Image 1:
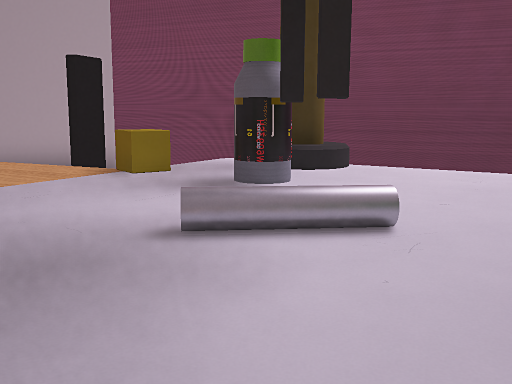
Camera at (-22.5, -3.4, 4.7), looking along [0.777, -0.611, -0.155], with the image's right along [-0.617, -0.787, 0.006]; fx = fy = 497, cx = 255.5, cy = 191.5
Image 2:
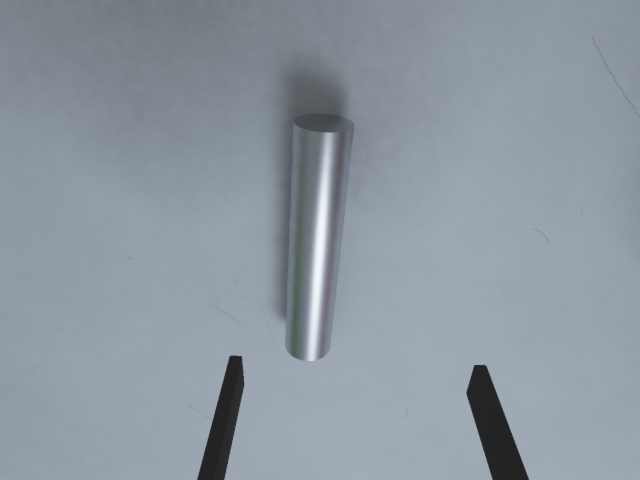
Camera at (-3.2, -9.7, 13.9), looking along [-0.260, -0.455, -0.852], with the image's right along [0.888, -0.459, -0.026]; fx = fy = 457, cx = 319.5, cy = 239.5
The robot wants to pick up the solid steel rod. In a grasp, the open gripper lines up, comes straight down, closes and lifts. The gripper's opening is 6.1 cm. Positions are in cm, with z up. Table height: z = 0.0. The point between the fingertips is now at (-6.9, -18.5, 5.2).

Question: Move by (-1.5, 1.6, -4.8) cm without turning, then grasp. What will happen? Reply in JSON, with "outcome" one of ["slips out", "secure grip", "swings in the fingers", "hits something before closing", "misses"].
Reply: {"outcome": "secure grip"}

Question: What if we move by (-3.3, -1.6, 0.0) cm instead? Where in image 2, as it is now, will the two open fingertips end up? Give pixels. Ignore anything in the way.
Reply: (181, 434) and (381, 442)

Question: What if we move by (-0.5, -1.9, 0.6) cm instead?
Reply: (261, 433) and (478, 441)

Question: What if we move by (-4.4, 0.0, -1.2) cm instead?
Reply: (133, 382) and (324, 390)

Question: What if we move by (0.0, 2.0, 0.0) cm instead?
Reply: (200, 317) and (444, 327)

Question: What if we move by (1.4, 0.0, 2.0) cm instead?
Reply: (282, 418) and (554, 429)

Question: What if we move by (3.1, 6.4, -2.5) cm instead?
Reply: (225, 75) and (484, 84)

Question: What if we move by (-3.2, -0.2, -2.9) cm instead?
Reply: (181, 337) and (359, 344)
